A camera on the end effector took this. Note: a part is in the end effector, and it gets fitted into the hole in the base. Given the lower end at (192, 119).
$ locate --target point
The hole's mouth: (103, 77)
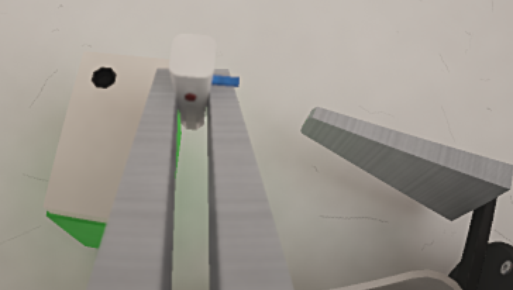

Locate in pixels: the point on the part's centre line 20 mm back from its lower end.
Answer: (192, 85)
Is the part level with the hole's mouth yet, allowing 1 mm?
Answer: No
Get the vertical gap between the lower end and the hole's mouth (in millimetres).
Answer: 11.3
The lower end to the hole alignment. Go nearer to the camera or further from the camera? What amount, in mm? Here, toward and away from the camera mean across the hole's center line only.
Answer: 26.9 mm further
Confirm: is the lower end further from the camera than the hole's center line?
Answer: No
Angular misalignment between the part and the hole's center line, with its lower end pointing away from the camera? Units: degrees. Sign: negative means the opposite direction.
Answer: 0
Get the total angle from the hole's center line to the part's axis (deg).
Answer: 0
